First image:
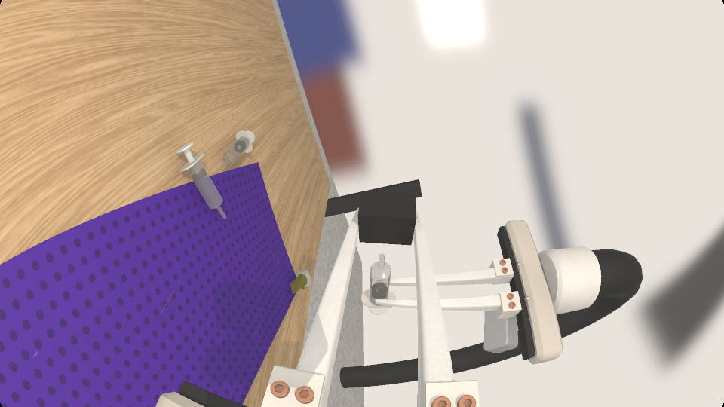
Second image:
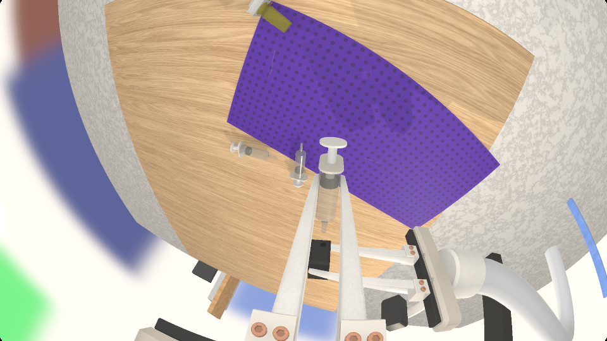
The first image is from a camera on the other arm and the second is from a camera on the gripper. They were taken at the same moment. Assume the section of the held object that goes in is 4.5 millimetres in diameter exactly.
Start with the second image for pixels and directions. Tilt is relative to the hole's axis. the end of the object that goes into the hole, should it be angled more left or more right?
right
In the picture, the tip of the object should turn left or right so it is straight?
right
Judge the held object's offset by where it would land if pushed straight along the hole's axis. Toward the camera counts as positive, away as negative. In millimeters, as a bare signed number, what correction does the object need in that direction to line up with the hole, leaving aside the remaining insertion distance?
-5
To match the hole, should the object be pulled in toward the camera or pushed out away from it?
Pushed out
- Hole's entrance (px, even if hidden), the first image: [374, 236]
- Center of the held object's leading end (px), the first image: [381, 255]
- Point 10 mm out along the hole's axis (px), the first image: [374, 245]
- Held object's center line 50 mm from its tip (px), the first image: [379, 290]
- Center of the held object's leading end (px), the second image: [323, 232]
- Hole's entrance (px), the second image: [323, 244]
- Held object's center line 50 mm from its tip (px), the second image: [329, 181]
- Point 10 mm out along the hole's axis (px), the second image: [323, 237]
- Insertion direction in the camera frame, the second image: [0.00, 0.89, 0.46]
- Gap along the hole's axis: 0.022 m
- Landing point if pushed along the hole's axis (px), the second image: [322, 248]
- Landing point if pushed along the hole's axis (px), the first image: [383, 235]
